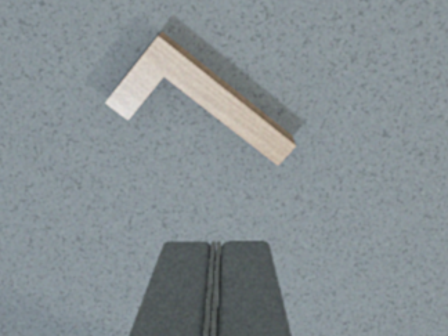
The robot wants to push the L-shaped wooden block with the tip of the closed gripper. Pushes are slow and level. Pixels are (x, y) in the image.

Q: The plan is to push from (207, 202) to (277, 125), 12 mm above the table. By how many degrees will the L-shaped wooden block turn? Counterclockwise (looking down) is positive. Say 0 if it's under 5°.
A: 23
